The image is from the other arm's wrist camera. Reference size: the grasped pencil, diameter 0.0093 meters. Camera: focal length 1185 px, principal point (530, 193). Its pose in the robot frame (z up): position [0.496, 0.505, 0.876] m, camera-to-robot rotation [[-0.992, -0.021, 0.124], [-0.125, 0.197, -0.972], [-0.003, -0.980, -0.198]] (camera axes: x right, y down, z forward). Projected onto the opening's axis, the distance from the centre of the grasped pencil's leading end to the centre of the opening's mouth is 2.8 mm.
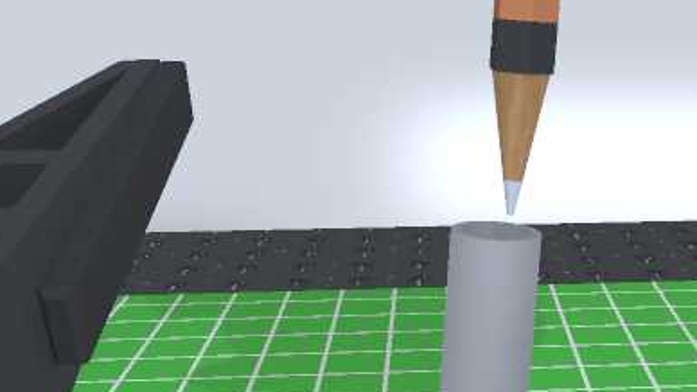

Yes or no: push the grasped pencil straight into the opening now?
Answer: No. Shift the grasped pencil 1.8 mm left and 2.1 mm away from the camera. Then push it straight in.

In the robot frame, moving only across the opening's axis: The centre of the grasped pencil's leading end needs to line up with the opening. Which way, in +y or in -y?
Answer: -y

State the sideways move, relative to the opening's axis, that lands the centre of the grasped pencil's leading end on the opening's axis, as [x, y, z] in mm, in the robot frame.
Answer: [2.0, -1.8, 0.1]

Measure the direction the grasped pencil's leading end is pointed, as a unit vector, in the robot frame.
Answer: [0.08, 0.03, -1.00]

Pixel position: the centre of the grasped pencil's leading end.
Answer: (510, 214)

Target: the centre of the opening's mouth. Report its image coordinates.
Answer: (496, 230)

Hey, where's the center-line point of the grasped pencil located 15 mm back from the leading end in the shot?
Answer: (518, 106)

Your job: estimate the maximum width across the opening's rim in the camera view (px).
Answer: 71

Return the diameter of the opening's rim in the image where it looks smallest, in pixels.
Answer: 15

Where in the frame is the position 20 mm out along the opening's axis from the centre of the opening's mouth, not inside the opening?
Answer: (507, 88)

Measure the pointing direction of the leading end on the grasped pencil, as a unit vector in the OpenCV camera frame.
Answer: [-0.08, 0.98, 0.18]

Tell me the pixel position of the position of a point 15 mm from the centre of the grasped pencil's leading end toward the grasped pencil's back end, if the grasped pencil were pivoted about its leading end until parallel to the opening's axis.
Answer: (518, 106)

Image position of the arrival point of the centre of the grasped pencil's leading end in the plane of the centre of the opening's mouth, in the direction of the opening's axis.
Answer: (508, 234)

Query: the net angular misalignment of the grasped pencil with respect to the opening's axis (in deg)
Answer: 0
